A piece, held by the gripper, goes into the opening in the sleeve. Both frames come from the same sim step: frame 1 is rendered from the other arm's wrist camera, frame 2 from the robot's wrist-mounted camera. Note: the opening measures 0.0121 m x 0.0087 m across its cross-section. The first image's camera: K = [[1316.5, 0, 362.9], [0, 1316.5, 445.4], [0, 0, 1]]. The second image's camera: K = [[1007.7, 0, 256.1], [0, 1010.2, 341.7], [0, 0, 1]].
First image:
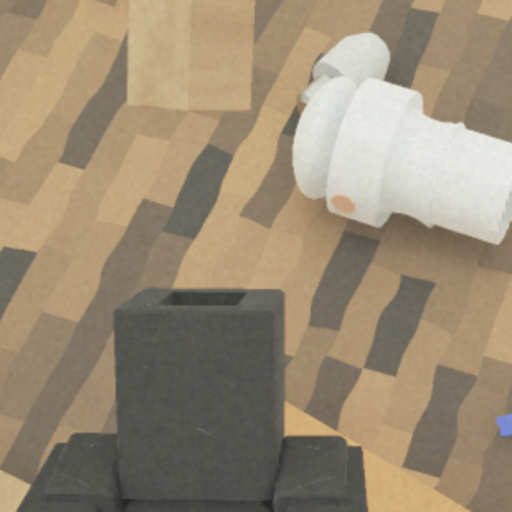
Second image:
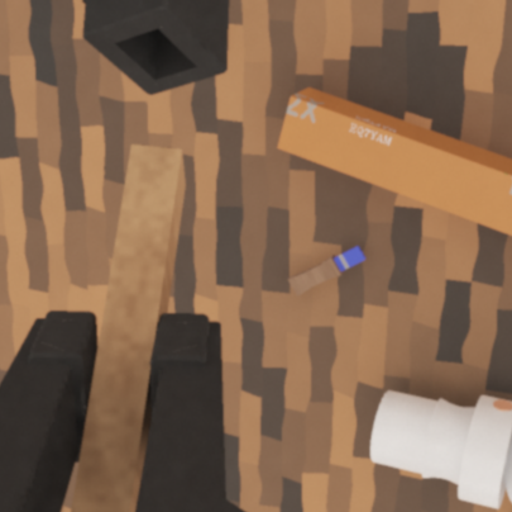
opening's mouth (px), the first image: x=203, y=298
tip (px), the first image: x=189, y=108
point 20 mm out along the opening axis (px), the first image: x=200, y=114
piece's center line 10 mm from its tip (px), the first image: x=192, y=12
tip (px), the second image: x=159, y=164
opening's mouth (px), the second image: x=156, y=55
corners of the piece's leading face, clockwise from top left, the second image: x=131, y=143, x=182, y=148, x=185, y=183, x=138, y=179
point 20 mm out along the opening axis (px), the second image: x=150, y=160
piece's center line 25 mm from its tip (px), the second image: x=138, y=305
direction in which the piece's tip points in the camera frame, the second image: [0.10, -0.93, 0.35]
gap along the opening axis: 2.06 cm
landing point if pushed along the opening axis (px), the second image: x=165, y=56
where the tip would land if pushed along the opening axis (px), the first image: x=193, y=297
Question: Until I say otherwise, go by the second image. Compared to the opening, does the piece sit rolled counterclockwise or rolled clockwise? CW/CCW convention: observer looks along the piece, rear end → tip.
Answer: clockwise
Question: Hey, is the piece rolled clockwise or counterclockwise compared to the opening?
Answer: clockwise
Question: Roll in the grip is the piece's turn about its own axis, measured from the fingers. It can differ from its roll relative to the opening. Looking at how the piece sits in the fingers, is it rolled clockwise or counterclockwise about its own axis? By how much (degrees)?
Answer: 0°
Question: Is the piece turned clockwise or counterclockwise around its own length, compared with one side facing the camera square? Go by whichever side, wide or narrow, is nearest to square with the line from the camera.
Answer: counterclockwise
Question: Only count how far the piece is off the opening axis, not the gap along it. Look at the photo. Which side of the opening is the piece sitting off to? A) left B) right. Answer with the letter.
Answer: B
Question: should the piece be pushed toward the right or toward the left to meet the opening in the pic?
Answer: toward the left
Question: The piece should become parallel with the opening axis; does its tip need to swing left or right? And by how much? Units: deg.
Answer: 5° left
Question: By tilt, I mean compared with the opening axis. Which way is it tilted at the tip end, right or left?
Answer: right
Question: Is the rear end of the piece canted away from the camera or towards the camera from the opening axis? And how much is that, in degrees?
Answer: 1° towards
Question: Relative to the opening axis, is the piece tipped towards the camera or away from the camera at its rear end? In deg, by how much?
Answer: 1° towards
